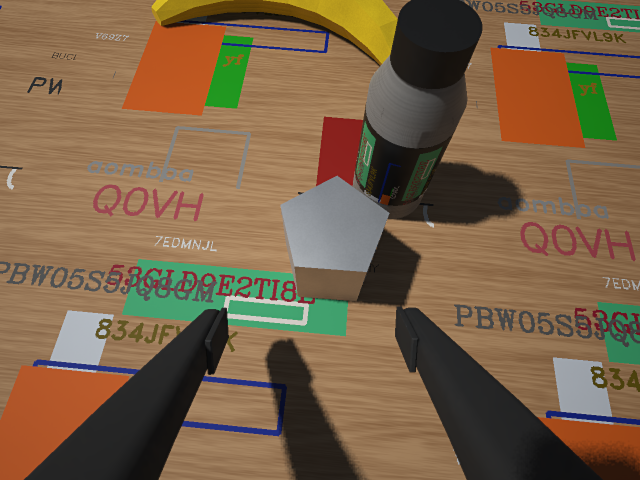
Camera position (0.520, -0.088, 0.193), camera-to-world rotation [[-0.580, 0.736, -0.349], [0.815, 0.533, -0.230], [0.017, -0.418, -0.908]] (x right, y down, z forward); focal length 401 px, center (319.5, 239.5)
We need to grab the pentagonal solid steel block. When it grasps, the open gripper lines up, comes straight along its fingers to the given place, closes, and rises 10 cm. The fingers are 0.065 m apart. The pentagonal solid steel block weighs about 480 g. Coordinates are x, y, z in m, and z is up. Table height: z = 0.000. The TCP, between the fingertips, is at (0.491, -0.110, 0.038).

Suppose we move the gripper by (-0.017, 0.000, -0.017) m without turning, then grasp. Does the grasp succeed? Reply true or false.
false

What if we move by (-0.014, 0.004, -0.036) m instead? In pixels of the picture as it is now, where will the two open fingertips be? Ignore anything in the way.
(268, 320) and (403, 319)

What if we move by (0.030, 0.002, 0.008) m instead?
(170, 390) and (359, 388)
